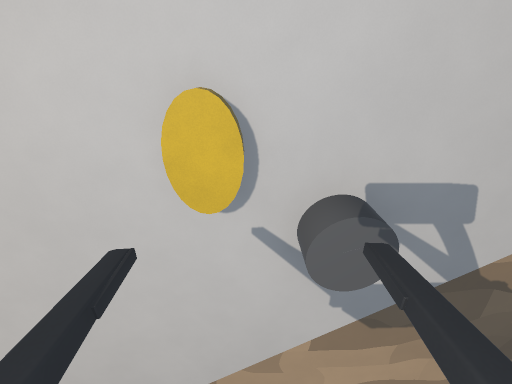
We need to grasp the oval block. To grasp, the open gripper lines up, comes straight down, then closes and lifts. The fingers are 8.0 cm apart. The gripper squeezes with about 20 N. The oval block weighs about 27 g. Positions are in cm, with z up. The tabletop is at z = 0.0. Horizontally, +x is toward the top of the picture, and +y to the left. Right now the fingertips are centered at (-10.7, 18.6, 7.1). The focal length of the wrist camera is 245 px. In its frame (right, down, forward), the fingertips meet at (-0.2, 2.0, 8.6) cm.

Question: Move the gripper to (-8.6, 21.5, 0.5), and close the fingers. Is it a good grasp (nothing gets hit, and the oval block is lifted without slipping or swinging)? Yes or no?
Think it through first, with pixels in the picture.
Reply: Open fingertips: (124, 146) and (268, 144)
Their height above the table: 0.5 cm
Way in: clear.
The fingers overlap it by 0.8 cm from their tips.
Width at the pads: 4.2 cm
Once gripped, the pads press on it about 5° from head-on.
Weight: about 27 g
Center of mass: (205, 154), 0.5 cm horizontally from the middle of where it's gripped
The pads can hold that.
Answer: Yes

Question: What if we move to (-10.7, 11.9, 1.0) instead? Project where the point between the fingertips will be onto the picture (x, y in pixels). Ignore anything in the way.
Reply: (363, 181)

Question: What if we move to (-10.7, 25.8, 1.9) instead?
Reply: (116, 190)
